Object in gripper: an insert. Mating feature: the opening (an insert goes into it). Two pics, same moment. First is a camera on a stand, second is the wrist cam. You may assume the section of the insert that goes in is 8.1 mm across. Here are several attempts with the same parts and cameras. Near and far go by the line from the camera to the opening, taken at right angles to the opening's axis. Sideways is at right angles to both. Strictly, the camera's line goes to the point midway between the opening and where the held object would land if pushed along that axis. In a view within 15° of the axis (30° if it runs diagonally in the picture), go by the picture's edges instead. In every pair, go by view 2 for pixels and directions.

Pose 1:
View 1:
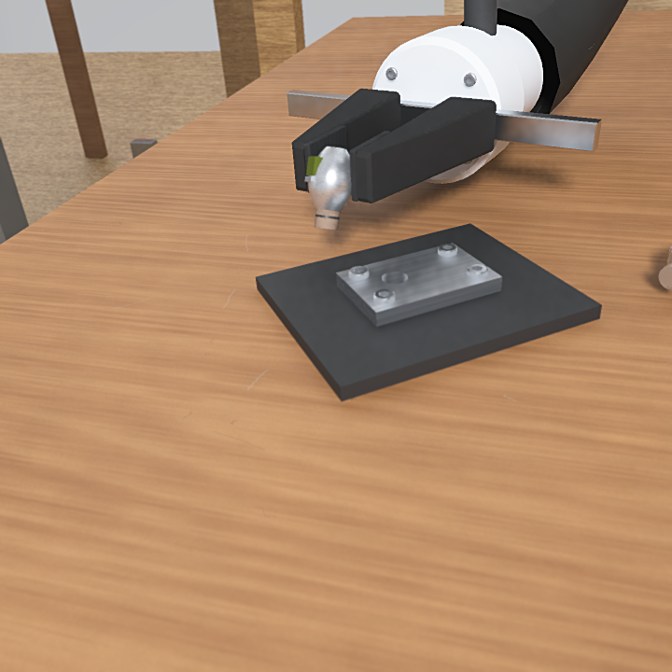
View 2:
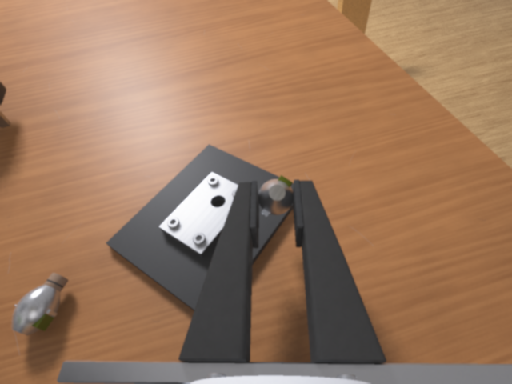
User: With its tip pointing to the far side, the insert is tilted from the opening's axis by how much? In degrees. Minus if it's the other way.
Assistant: 26

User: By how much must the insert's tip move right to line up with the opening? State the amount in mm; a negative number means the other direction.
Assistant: -28.8

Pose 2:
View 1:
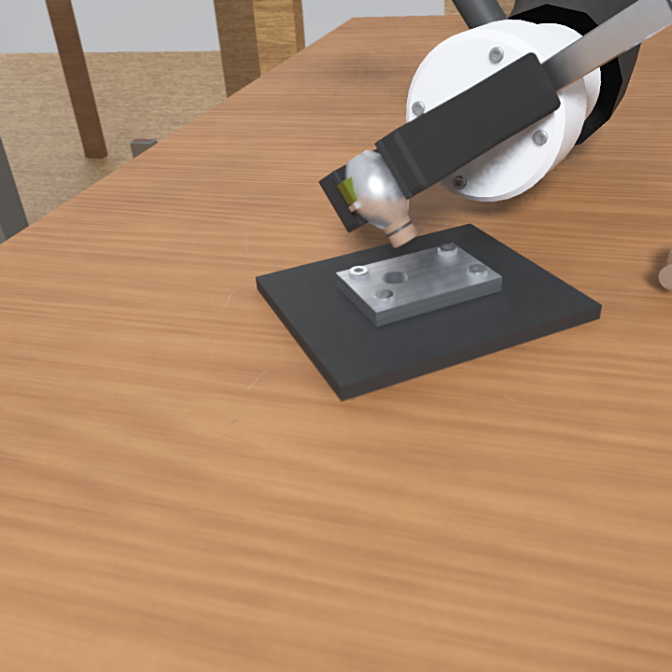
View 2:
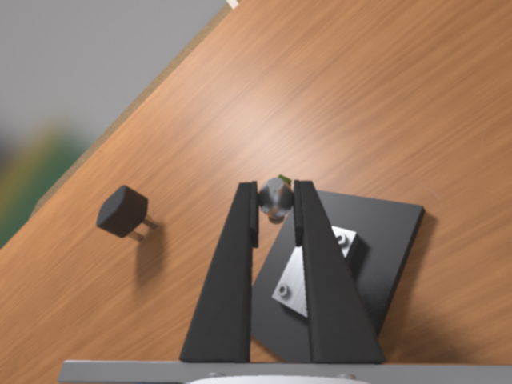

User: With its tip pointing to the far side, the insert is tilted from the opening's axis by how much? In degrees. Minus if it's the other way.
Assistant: 26

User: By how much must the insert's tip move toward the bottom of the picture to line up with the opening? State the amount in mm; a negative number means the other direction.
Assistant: 0.3

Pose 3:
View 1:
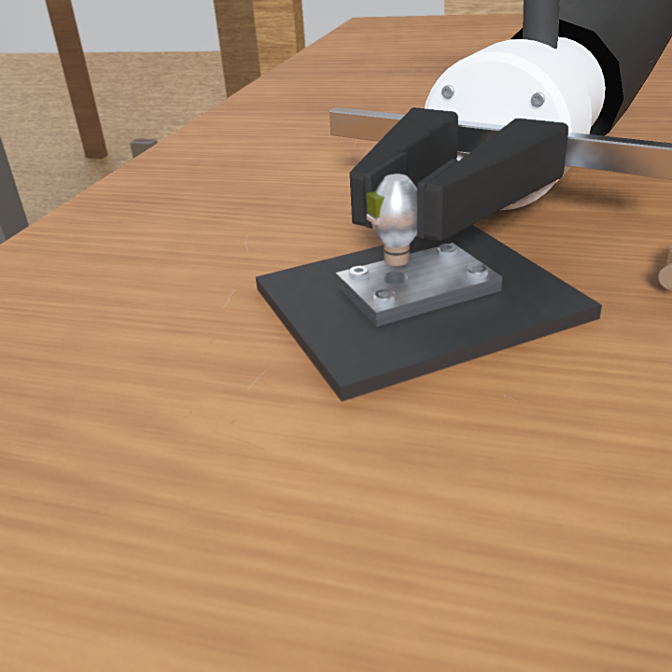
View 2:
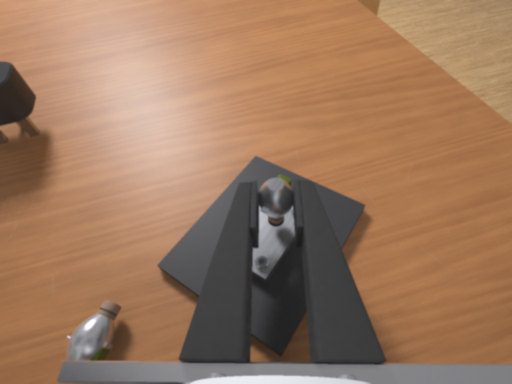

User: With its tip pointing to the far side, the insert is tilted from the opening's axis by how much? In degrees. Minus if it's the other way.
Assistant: 2

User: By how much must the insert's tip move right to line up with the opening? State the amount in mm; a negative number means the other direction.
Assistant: 0.0
